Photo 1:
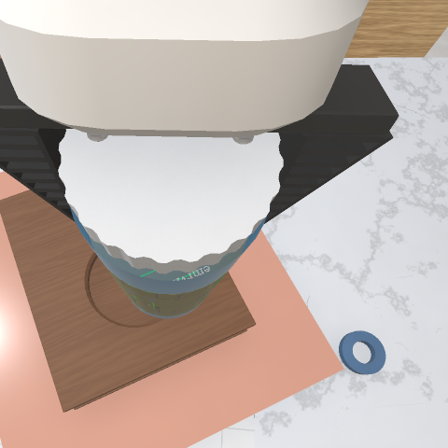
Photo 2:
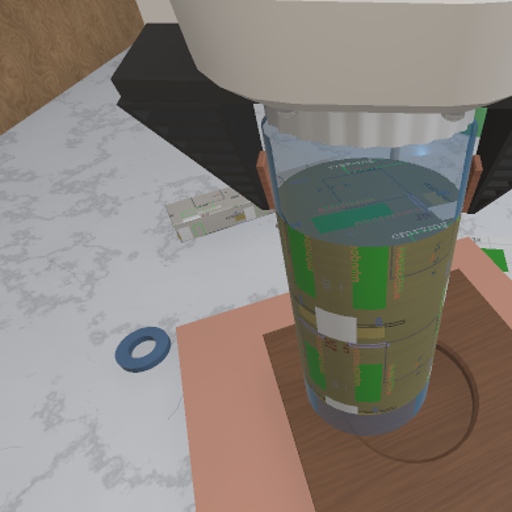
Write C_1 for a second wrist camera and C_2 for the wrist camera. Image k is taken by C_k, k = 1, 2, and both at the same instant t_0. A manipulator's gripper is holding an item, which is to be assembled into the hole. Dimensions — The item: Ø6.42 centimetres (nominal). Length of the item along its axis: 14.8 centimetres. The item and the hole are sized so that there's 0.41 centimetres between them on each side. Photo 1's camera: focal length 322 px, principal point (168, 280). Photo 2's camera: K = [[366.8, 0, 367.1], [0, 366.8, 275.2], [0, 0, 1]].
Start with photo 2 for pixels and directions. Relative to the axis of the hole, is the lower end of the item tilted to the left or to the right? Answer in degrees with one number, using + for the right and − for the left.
1
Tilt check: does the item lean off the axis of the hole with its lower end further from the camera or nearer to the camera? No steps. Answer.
Nearer
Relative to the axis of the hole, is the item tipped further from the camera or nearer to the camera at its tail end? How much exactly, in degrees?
Further, 7°
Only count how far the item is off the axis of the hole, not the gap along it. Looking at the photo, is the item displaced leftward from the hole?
Yes
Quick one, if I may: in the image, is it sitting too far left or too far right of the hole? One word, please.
left
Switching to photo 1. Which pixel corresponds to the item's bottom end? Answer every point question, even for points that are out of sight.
(166, 274)
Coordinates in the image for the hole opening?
(135, 276)
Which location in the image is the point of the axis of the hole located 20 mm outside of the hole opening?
(133, 267)
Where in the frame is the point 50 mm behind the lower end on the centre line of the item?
(167, 254)
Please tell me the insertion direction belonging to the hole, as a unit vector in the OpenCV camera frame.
[-0.01, 0.32, 0.95]
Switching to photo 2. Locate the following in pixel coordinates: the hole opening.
(408, 388)
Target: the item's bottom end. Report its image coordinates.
(366, 379)
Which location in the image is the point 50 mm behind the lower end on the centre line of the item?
(367, 313)
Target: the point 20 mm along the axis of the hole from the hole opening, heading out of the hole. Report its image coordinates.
(412, 370)
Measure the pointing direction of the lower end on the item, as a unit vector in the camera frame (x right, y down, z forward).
[-0.01, 0.77, 0.64]
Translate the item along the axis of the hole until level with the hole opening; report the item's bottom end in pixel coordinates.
(366, 386)
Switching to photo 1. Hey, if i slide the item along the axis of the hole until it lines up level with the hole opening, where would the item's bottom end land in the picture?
(166, 278)
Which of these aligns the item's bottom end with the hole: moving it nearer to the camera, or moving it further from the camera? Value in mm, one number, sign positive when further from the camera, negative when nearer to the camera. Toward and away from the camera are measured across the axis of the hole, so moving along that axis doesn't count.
4.2
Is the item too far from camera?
No
